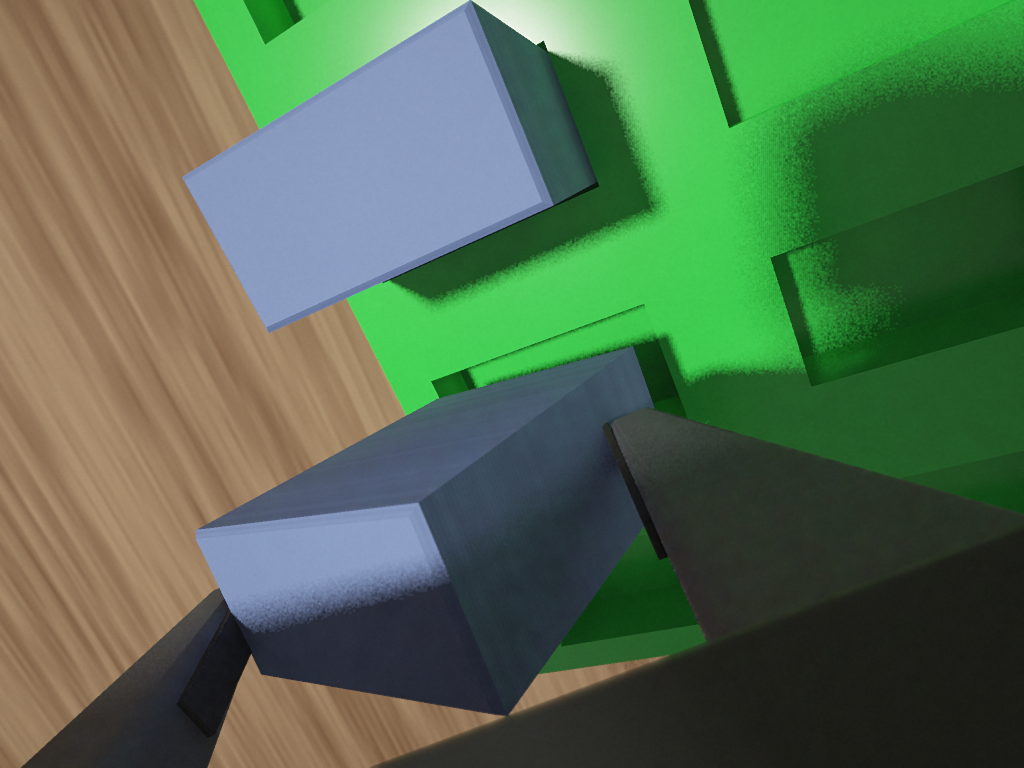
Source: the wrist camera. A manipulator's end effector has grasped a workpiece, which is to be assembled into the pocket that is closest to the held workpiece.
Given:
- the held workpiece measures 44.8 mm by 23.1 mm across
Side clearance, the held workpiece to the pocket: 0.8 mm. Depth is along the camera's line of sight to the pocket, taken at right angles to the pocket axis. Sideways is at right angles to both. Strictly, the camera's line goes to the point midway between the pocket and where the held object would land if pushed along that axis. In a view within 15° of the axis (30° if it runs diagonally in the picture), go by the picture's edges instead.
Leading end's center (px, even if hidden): (547, 432)
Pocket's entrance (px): (554, 400)
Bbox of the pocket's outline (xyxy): [430, 303, 689, 480]
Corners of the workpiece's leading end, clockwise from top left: (444, 400), (631, 351), (673, 471), (481, 494)
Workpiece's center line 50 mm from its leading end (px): (344, 592)
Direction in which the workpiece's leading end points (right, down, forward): [0.53, -0.32, 0.78]
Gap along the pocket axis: 11.3 mm
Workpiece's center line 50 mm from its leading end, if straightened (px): (462, 627)
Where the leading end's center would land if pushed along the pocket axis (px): (557, 407)
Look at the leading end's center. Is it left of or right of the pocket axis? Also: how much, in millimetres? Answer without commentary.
Right, 1.2 mm
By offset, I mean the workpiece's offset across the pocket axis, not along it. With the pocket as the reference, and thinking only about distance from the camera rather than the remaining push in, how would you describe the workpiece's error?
Further from the camera than the target
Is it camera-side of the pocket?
No.
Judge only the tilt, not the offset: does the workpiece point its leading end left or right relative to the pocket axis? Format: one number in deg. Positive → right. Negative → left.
16.9
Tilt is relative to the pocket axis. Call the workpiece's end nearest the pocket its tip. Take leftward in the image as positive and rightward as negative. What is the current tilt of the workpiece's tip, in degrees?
-16.9°
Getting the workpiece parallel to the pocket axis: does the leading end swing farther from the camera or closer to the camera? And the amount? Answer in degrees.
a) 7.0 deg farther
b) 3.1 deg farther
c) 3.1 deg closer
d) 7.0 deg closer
a
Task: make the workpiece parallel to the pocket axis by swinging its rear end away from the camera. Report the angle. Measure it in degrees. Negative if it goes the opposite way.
-7.0
